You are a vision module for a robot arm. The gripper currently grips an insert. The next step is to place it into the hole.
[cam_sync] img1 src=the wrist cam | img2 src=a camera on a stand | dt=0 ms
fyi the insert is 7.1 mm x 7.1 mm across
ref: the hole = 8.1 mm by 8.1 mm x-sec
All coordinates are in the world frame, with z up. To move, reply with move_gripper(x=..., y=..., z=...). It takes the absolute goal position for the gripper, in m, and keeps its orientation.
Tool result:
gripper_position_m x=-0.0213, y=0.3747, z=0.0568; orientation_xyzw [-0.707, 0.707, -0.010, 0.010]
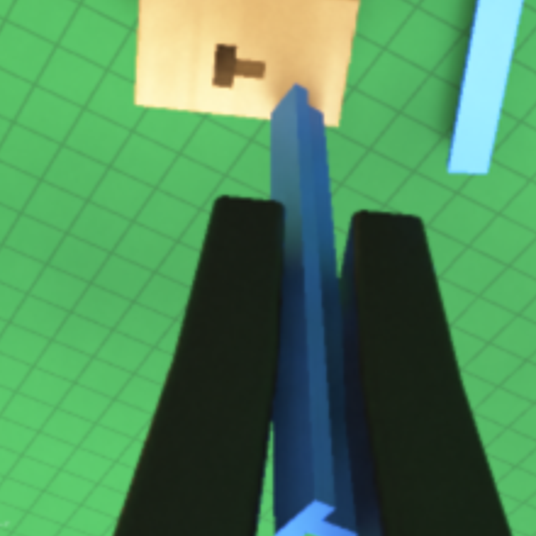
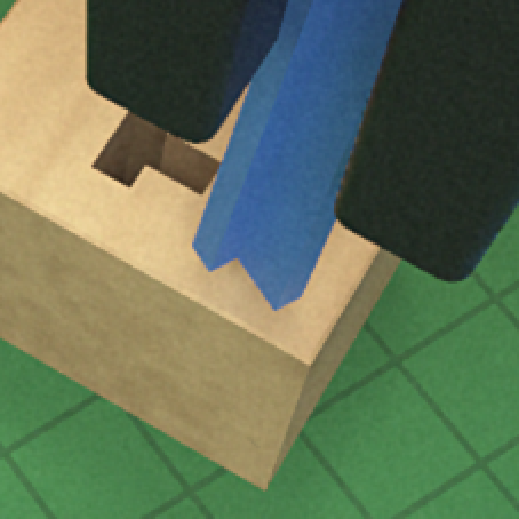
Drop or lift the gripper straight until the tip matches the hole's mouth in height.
move_gripper(x=-0.0213, y=0.3747, z=0.0552)

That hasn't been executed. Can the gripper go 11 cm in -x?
move_gripper(x=-0.1313, y=0.3747, z=0.0568)

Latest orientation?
[-0.707, 0.707, -0.010, 0.010]
